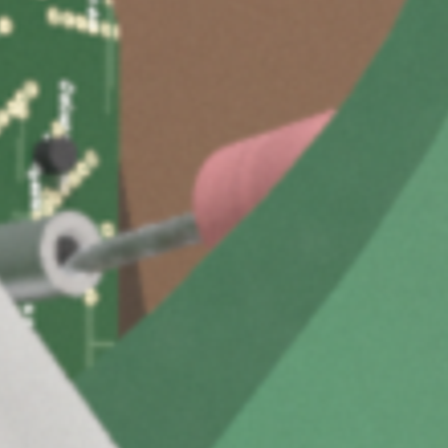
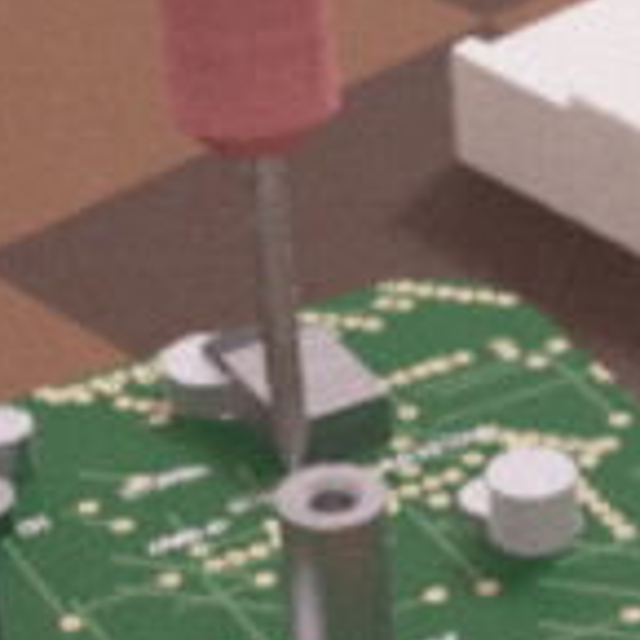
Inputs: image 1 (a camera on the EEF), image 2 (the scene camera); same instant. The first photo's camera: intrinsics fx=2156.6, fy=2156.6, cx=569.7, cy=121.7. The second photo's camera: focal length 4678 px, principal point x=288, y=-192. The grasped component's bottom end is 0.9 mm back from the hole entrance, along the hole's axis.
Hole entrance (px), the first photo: x=73, y=253
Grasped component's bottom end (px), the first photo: x=64, y=267
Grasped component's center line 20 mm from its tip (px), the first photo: x=232, y=215
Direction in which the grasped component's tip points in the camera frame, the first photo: [-0.72, 0.22, 0.65]
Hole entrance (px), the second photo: x=331, y=495
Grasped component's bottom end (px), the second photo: x=295, y=476
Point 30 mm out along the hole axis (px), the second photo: x=294, y=16
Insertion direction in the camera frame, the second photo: [0.07, 0.91, 0.42]
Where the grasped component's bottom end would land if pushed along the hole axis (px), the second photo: x=296, y=489
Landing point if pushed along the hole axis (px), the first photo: x=56, y=269
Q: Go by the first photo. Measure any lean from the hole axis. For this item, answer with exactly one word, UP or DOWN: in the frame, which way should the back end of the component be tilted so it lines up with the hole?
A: DOWN
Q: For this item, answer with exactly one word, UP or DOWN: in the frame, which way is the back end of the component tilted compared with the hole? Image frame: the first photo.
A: UP
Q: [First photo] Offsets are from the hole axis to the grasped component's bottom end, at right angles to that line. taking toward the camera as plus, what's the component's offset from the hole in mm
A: +1.9 mm
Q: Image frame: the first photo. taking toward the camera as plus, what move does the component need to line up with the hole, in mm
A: -1.9 mm
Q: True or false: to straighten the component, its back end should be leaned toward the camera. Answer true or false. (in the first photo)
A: false
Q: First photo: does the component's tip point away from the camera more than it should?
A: yes
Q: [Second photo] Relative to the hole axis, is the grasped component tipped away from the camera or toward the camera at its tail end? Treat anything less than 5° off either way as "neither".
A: Away
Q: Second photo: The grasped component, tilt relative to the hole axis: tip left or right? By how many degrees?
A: Right, 1°
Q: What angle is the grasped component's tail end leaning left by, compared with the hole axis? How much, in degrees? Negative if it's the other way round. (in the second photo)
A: 1
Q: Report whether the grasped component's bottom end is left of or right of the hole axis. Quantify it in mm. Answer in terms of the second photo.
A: Left, 1.9 mm
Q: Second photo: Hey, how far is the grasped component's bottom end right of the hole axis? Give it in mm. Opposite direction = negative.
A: -1.9
